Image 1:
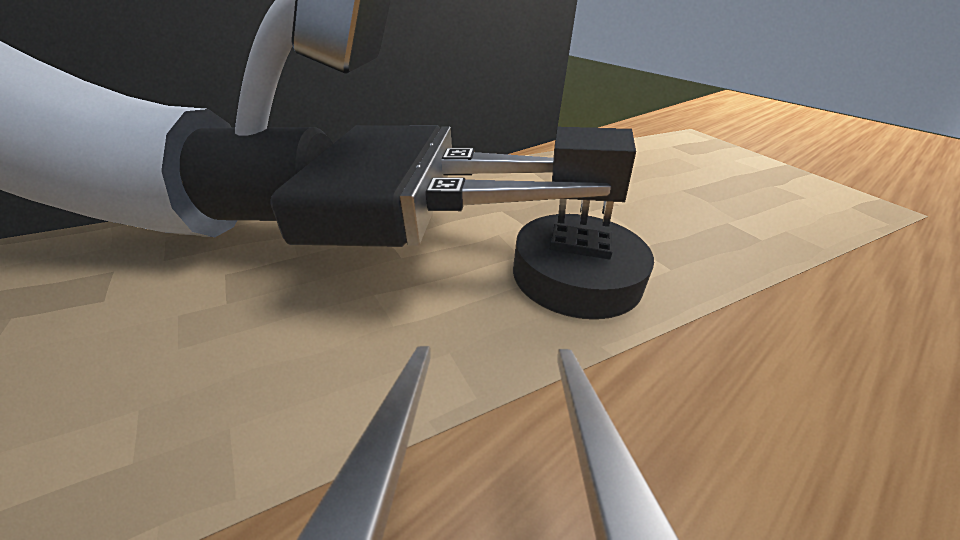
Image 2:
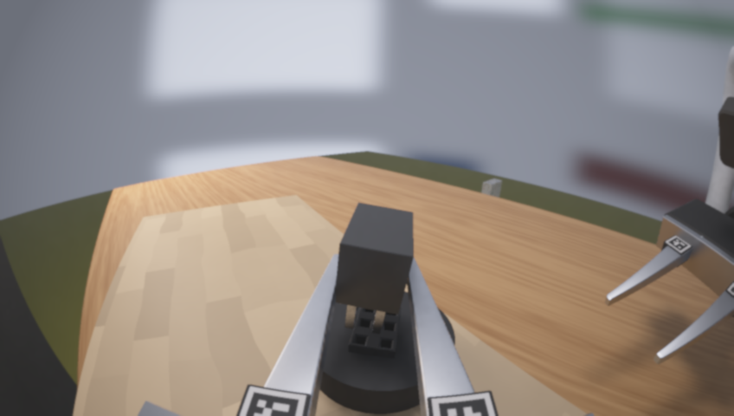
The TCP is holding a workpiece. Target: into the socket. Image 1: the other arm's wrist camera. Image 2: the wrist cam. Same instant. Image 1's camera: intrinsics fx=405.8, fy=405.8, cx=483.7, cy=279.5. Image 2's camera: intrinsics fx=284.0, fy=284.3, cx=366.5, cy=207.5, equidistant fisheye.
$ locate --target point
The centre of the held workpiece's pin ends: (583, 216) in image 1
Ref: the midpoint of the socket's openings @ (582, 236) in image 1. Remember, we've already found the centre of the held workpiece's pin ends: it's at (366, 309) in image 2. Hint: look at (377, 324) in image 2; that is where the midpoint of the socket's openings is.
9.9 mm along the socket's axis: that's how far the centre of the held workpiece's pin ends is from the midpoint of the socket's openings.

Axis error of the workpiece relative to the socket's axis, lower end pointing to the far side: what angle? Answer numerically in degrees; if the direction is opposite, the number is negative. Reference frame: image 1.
7
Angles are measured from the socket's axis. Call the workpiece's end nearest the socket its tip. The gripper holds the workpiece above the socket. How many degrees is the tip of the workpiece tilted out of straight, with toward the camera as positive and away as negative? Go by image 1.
-7°
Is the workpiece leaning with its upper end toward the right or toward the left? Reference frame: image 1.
Its upper end is leaning toward the left.
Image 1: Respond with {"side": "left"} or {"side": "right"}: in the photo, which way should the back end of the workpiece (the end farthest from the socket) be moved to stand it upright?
{"side": "right"}
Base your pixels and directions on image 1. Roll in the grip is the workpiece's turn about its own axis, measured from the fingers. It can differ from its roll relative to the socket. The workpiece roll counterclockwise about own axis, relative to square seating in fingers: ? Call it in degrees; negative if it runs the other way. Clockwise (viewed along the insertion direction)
-6
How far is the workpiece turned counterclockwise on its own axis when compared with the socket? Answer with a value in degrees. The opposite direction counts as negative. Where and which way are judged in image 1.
2
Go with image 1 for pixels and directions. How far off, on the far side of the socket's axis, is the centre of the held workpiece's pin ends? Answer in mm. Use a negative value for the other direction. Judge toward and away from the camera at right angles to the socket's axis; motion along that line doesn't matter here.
5.2
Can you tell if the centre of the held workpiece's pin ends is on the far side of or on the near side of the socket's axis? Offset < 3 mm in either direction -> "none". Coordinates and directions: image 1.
Far side
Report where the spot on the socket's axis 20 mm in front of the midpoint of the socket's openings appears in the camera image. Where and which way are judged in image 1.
(589, 204)
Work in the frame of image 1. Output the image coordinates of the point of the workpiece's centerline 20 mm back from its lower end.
(587, 184)
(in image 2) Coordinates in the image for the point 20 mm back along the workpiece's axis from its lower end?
(372, 277)
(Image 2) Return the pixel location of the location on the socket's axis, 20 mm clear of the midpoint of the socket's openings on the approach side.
(379, 292)
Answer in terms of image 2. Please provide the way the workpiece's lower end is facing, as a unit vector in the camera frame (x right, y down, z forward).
[-0.13, 0.91, 0.40]
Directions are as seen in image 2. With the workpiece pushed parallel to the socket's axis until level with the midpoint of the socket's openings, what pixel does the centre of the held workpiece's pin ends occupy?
(366, 325)
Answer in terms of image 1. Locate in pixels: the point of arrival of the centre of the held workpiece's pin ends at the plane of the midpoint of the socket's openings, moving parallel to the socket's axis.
(579, 231)
